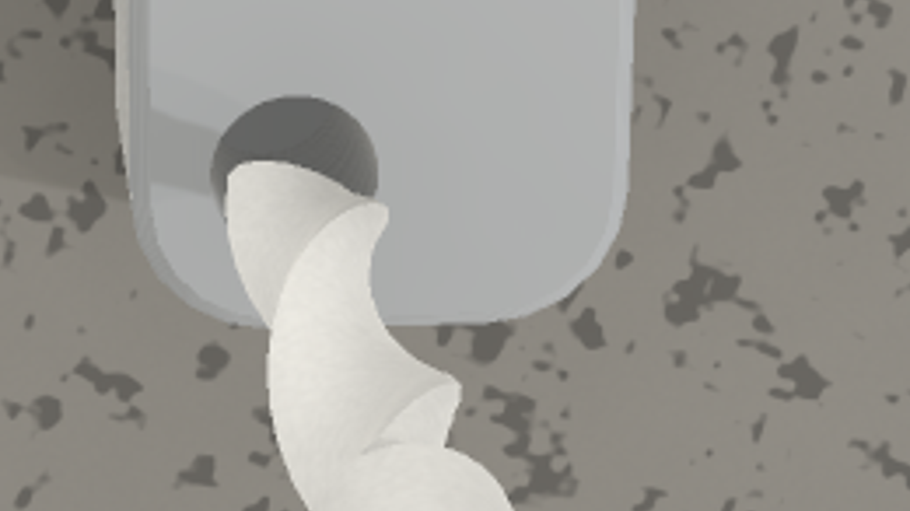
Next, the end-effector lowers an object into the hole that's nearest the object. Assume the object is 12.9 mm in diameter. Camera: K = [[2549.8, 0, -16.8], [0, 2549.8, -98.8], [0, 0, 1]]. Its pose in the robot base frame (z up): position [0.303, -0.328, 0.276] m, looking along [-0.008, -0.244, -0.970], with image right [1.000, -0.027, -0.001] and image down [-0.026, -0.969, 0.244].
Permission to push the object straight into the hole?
Yes. It's lined up and straight, so push it straight in.
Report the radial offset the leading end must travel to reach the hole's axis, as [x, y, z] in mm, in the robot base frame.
[0.1, 0.4, 0.0]
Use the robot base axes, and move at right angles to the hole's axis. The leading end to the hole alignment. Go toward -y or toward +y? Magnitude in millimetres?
0.4 mm +y
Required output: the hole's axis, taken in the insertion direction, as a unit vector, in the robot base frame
[0.00, 0.00, -1.00]
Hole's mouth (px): (294, 175)
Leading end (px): (300, 202)
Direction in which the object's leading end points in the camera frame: [0.00, -0.25, 0.97]
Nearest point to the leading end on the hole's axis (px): (301, 197)
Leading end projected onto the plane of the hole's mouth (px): (292, 180)
